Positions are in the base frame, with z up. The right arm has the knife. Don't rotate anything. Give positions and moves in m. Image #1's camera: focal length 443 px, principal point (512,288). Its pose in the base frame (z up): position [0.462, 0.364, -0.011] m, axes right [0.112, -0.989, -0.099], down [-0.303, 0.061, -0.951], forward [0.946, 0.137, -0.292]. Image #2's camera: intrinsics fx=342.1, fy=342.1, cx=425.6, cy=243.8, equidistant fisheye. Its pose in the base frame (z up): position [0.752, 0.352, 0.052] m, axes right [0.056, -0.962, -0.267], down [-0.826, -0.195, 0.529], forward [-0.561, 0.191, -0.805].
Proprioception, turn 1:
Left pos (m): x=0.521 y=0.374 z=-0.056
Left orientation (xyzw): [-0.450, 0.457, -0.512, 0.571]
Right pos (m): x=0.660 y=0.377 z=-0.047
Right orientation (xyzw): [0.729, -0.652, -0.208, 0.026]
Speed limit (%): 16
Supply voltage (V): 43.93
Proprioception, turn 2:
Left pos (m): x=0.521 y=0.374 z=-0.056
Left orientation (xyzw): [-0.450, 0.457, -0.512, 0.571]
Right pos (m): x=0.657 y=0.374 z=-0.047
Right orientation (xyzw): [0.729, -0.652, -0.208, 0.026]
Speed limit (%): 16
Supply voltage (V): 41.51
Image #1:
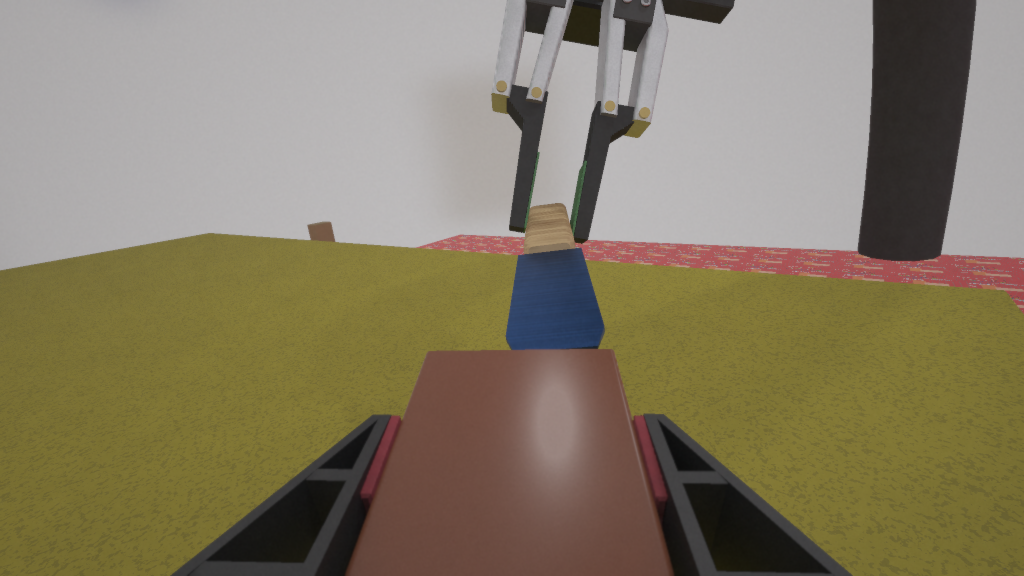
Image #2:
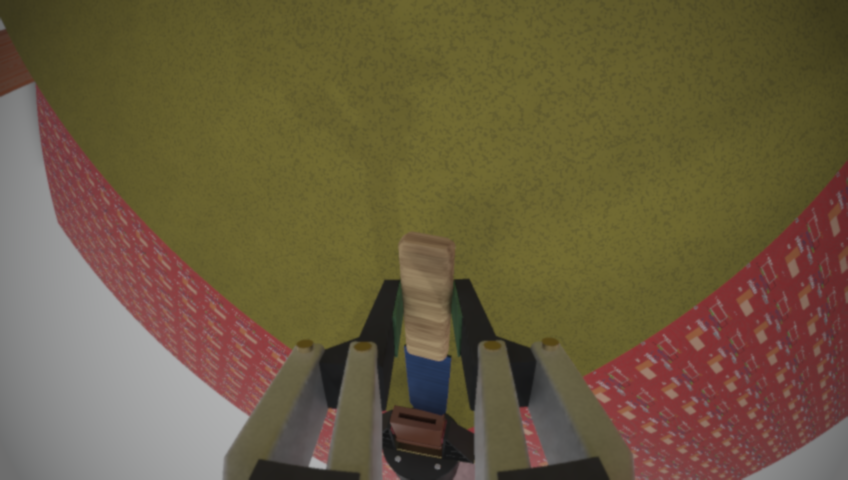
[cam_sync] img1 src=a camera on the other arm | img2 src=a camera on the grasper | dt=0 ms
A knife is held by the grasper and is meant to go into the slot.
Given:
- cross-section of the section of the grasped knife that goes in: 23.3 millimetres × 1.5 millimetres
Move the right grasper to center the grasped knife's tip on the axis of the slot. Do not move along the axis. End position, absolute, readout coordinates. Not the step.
x=0.656 y=0.381 z=-0.044
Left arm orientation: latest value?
[-0.450, 0.457, -0.512, 0.571]
